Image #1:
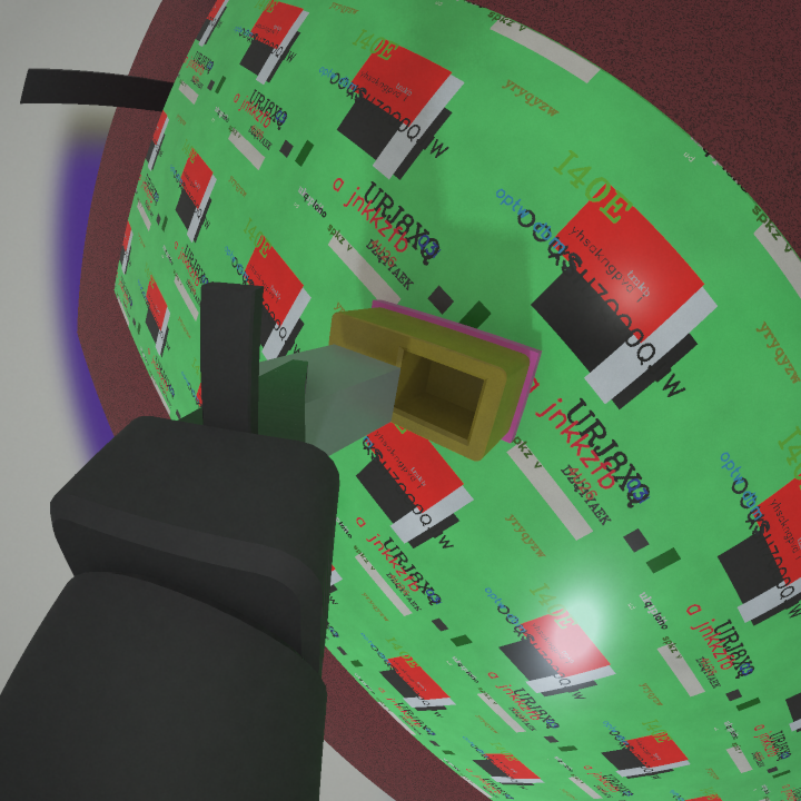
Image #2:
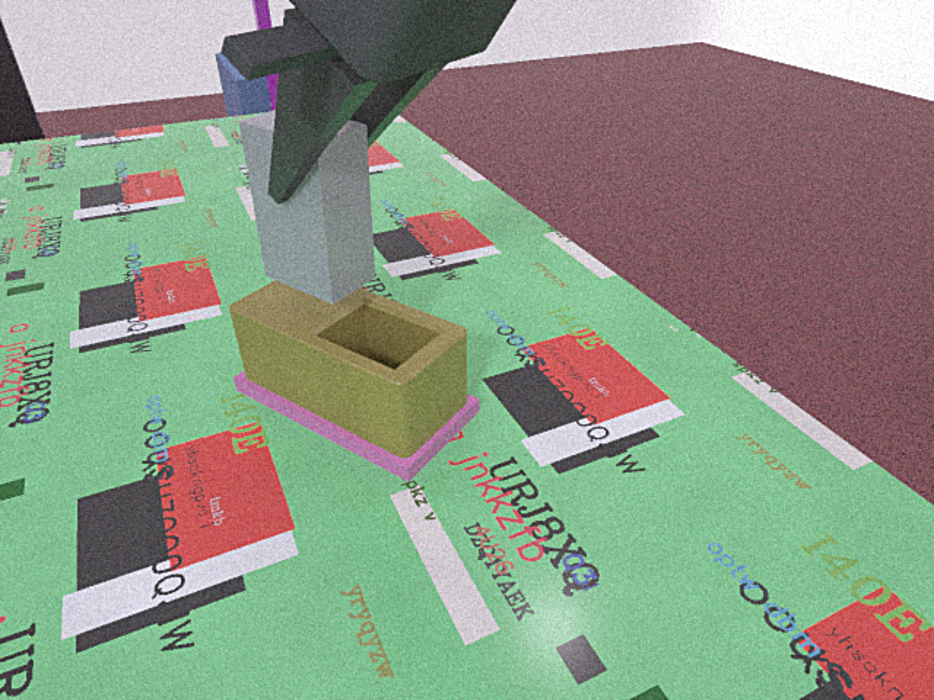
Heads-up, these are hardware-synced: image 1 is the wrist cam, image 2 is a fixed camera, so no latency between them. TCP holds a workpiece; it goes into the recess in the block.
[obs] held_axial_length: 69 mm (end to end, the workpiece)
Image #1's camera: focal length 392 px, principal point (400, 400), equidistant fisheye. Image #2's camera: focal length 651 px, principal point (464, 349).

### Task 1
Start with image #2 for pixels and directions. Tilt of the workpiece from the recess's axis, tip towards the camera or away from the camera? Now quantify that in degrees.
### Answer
away, 1 deg
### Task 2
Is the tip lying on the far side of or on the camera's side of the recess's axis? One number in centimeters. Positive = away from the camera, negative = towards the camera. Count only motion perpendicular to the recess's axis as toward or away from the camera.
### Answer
+2.25
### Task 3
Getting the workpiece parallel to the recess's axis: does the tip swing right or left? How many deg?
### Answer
right, 1 deg
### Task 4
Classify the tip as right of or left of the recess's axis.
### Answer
left
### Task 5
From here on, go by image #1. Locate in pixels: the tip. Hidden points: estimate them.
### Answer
(362, 381)
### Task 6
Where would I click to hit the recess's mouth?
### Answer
(433, 395)
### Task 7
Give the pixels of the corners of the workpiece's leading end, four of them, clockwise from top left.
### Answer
(334, 344), (401, 367), (391, 421), (329, 393)
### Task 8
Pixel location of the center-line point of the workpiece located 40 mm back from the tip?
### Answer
(305, 402)
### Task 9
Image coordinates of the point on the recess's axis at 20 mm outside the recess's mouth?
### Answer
(412, 405)
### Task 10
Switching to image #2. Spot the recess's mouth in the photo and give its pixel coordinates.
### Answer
(377, 330)
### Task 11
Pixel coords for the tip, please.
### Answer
(320, 277)
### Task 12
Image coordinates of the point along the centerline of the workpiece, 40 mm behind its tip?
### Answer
(310, 193)
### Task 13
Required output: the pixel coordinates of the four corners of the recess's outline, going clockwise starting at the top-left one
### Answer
(314, 331), (363, 300), (440, 329), (394, 366)
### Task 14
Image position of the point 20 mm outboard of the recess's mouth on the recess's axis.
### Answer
(374, 291)
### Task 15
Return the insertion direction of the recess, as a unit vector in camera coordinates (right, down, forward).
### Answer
[0.00, 0.81, 0.58]
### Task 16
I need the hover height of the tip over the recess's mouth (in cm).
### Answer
1.72 cm
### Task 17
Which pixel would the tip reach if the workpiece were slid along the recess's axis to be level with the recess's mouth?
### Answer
(325, 309)
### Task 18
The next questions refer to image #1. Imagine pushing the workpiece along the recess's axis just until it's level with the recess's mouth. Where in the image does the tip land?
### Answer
(382, 374)
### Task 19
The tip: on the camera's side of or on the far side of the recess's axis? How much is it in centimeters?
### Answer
far side, 2.48 cm
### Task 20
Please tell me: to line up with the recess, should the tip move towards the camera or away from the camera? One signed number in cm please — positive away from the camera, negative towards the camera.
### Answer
-2.48
